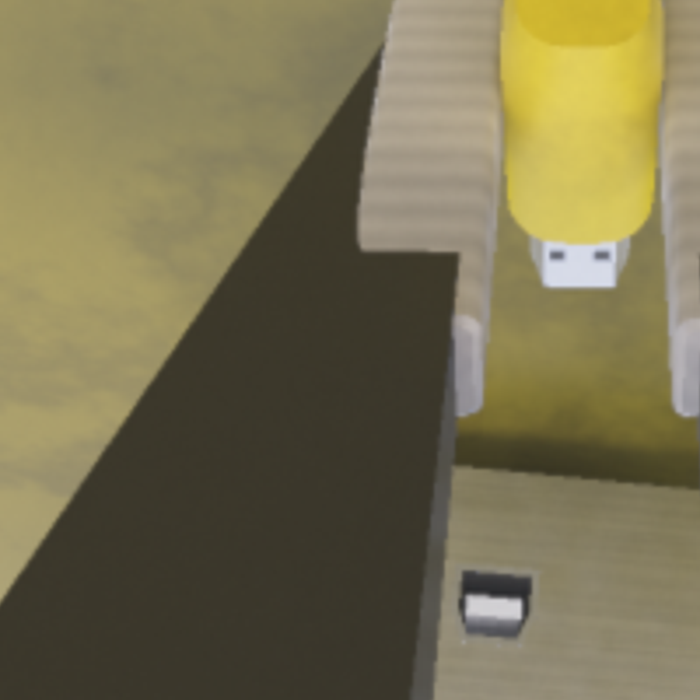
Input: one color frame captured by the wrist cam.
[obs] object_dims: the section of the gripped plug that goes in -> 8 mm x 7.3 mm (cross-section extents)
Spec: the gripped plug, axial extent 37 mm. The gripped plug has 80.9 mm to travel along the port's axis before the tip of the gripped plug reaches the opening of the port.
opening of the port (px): (494, 604)
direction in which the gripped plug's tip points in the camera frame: [-0.01, 0.55, 0.83]
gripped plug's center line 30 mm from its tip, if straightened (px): (619, 20)
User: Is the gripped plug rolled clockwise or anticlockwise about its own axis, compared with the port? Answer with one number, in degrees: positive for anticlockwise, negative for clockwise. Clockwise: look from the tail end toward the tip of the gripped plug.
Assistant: 3
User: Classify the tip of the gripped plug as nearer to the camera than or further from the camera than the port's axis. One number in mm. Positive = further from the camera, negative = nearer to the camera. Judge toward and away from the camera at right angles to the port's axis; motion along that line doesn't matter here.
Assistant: -0.3
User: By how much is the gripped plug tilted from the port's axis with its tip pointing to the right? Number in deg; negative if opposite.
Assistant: 4
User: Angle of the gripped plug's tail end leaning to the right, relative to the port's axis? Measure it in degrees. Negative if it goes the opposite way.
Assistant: -4
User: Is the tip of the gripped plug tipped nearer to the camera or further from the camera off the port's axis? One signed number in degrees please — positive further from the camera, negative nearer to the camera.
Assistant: 5
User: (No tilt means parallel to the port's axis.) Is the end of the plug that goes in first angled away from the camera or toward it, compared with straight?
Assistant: away
